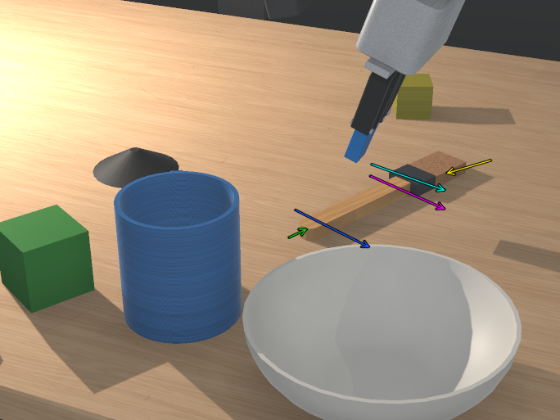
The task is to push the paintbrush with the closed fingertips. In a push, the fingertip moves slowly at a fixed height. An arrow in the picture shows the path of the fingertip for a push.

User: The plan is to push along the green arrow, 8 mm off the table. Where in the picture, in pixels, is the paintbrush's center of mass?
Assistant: [393, 189]

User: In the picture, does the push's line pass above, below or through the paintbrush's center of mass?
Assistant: Through it

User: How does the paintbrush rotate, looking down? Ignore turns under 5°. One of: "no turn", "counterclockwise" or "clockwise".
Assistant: no turn
